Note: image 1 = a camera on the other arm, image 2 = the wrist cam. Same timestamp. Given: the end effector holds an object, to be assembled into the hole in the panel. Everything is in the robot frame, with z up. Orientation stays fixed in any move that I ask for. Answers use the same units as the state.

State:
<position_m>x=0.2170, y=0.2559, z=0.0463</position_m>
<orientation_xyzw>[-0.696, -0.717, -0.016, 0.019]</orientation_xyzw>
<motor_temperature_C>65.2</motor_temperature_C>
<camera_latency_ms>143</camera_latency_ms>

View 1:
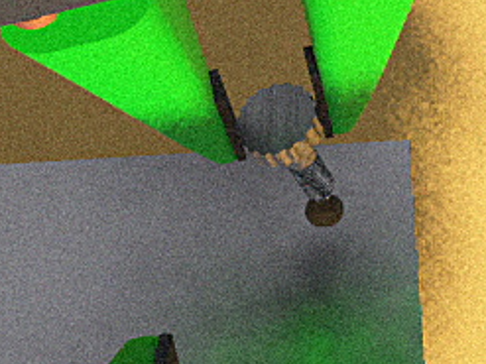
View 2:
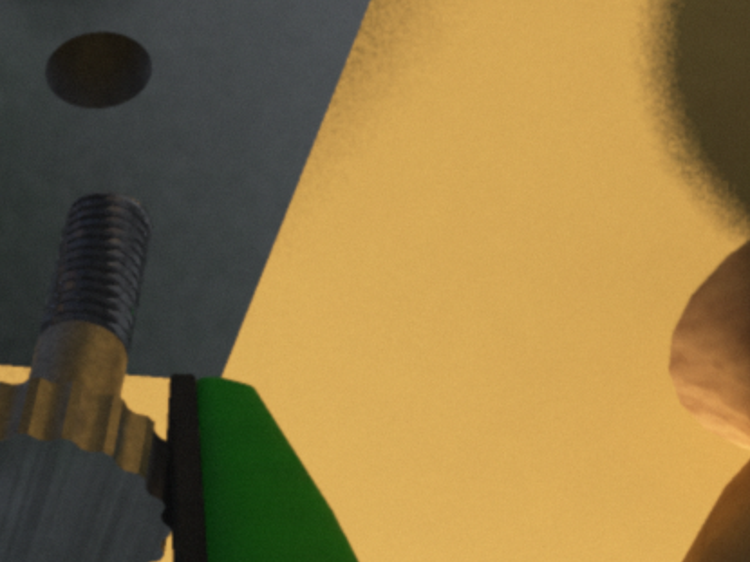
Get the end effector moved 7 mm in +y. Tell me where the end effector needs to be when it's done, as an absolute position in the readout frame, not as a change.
x=0.2170, y=0.2629, z=0.0463

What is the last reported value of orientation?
[-0.696, -0.717, -0.016, 0.019]
